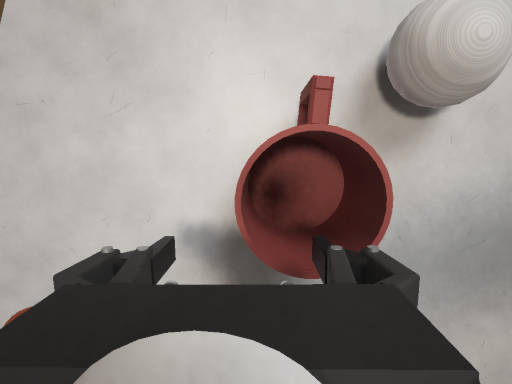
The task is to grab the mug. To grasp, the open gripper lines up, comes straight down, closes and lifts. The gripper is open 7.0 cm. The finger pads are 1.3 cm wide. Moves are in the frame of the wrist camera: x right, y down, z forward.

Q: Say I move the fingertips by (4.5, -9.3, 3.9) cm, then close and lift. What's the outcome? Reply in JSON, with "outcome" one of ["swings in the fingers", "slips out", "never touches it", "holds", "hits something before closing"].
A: {"outcome": "holds"}
